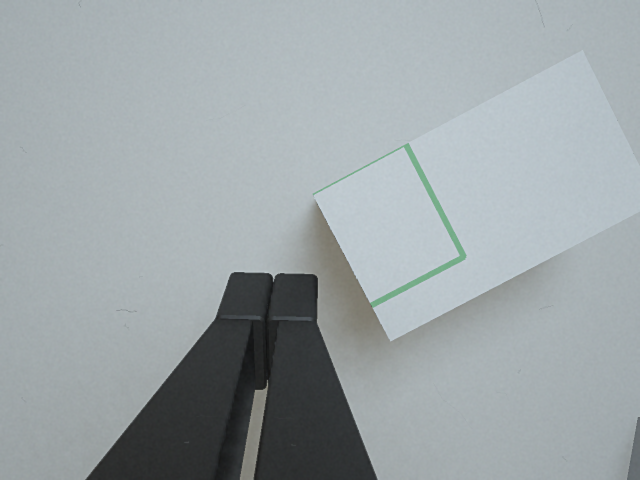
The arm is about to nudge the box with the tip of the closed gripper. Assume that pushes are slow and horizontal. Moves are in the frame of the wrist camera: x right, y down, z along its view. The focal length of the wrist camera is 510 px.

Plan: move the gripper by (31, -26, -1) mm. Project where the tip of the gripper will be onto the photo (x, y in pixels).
(411, 194)

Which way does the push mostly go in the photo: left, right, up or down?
right

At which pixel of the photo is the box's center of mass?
(456, 200)

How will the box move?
It slides, and turns clockwise by about 20° (seen from above).

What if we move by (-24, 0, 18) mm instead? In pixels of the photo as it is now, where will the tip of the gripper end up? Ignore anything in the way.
(189, 298)

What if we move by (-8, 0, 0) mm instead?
(239, 306)

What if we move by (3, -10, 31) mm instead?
(293, 260)

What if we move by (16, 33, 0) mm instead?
(346, 452)

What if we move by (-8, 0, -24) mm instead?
(217, 324)
